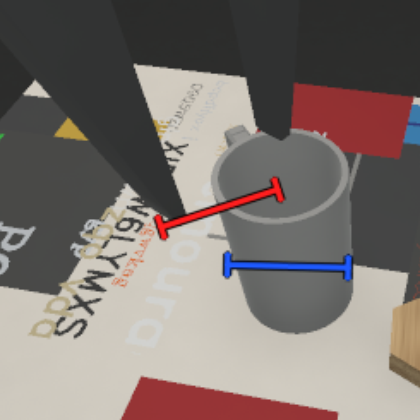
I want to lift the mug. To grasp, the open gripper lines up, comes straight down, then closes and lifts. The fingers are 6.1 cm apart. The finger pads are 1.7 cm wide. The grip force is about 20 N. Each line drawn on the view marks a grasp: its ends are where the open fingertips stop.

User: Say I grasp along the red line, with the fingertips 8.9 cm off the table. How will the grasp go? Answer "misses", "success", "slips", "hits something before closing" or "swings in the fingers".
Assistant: success
